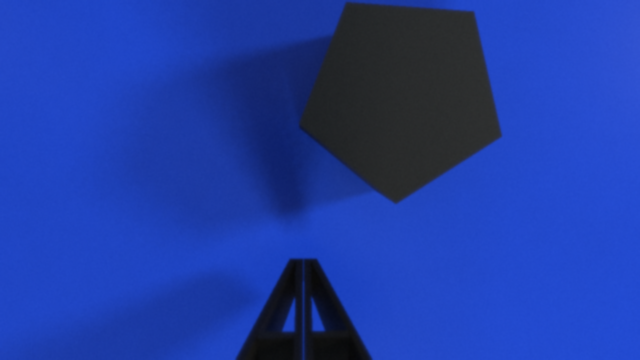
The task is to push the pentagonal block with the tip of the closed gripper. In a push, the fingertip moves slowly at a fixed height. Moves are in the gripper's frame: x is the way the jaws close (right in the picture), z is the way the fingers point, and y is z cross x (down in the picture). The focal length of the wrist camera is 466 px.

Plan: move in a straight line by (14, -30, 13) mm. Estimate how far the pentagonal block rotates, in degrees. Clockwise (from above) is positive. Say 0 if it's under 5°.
0

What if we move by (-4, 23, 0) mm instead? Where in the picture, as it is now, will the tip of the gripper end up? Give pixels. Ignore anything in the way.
(289, 341)

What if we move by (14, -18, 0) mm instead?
(365, 213)

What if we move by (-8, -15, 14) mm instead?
(273, 195)
